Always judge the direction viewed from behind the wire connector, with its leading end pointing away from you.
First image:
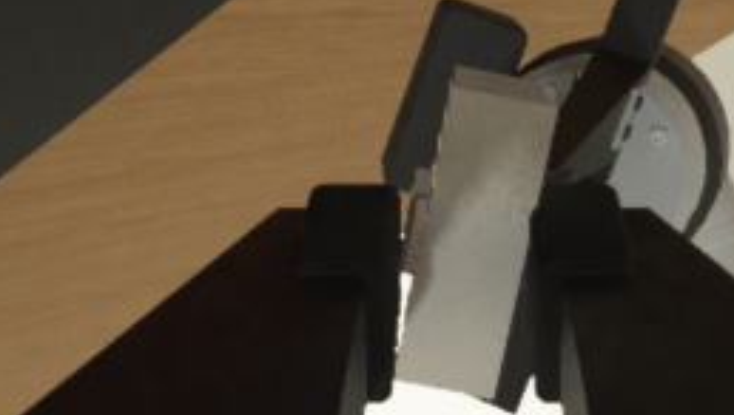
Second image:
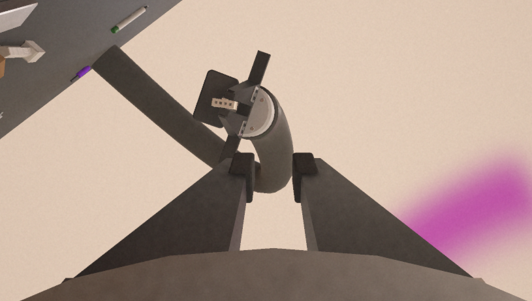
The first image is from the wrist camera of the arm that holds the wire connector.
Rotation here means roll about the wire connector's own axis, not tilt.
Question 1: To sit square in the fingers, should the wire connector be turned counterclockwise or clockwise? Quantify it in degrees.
Counterclockwise, 12°

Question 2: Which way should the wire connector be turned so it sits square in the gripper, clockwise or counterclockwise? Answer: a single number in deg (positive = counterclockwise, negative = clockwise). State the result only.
+12
